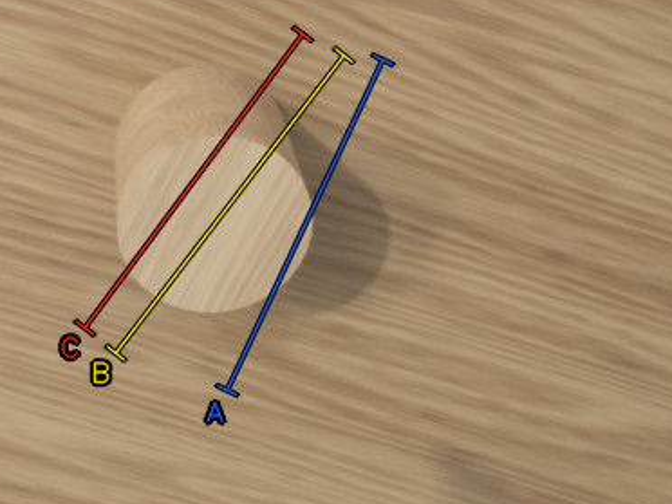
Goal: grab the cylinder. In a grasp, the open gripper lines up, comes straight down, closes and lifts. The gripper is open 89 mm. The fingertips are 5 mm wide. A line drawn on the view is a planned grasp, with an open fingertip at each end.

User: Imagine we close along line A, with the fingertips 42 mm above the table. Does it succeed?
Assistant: No
